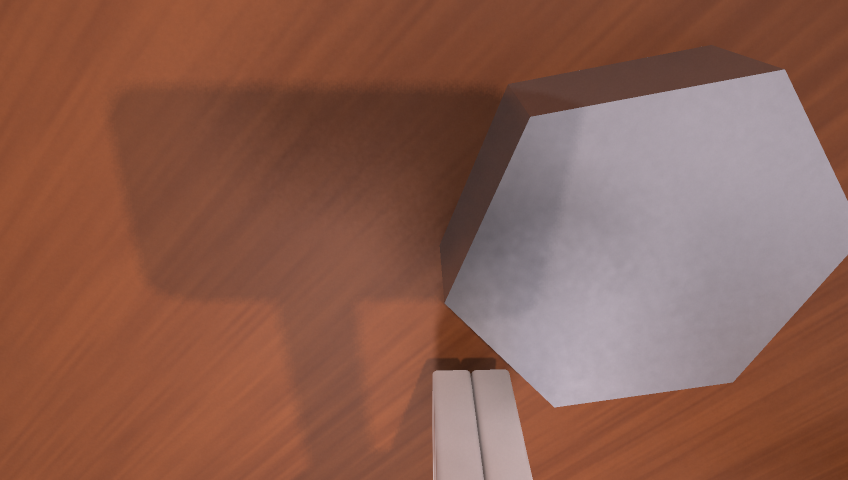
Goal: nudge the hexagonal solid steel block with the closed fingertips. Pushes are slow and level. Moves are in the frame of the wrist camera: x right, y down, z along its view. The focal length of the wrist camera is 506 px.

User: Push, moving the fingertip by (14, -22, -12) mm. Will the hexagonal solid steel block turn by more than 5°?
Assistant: No.
